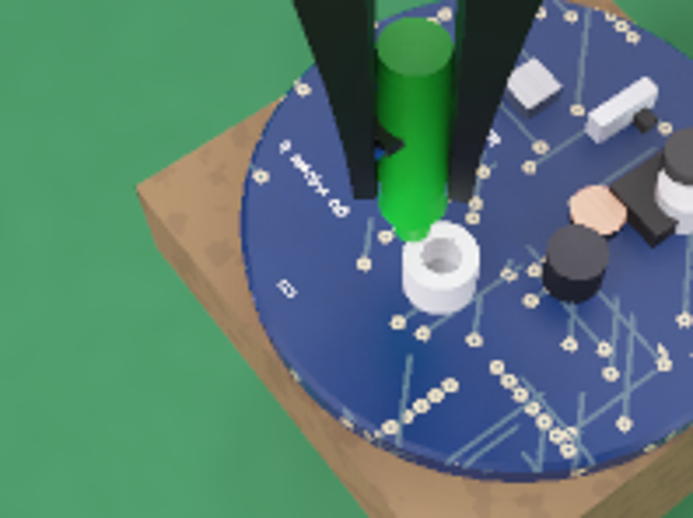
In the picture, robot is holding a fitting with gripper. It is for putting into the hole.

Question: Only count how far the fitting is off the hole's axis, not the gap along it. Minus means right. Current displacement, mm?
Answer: 3.4 mm
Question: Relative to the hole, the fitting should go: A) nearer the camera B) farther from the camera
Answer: A
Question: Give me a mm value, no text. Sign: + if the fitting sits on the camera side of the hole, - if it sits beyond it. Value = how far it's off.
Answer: -2.2
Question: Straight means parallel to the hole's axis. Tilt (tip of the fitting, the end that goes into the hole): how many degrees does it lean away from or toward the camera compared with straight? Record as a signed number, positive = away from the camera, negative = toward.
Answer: -4°
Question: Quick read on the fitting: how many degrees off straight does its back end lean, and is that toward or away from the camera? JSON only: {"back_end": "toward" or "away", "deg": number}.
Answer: {"back_end": "away", "deg": 4}
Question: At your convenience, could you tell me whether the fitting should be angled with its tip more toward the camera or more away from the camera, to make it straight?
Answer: Away
